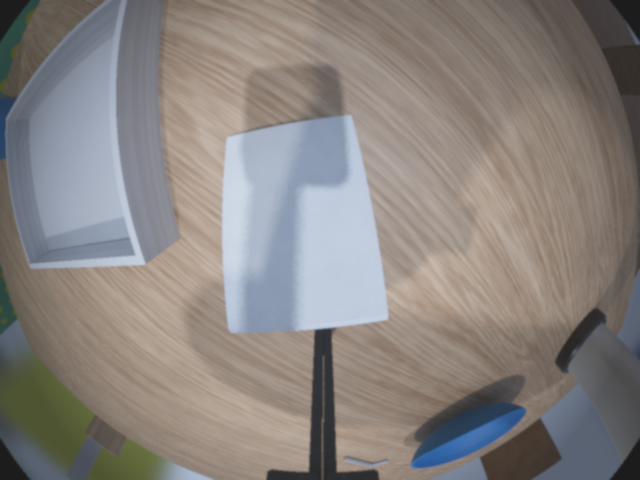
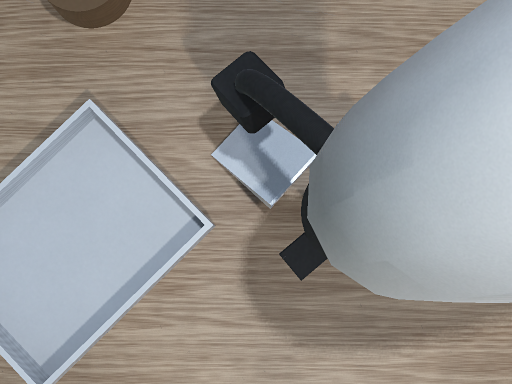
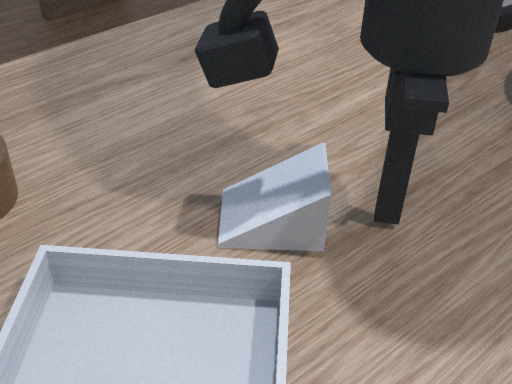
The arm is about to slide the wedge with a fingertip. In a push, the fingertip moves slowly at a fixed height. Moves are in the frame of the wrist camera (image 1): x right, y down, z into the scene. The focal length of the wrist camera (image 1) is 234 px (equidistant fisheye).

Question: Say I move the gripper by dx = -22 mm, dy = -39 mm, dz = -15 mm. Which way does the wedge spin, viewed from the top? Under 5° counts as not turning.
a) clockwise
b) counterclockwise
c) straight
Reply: a
